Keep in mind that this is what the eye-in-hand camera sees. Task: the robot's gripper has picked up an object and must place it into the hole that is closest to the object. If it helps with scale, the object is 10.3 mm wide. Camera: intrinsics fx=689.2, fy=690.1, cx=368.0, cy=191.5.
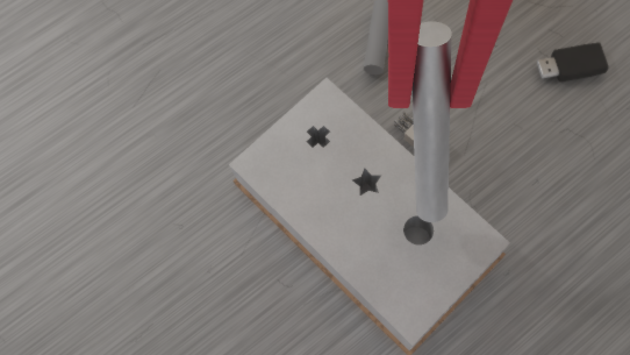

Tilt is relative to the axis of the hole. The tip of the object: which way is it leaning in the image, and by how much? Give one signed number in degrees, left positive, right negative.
-10°
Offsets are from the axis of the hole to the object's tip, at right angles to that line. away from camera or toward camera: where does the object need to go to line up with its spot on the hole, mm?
toward camera, 3.3 mm
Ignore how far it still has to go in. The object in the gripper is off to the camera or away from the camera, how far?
Away from the camera, 3.3 mm.
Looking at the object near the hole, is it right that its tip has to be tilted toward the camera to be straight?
No
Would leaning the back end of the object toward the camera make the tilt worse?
No
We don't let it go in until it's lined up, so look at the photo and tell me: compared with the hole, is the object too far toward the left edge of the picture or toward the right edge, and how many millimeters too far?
Toward the right edge, 2.4 mm
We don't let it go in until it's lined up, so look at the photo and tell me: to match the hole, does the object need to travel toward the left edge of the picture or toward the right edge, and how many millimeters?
Toward the left edge, 2.4 mm
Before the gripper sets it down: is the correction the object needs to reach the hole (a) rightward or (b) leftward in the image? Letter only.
b
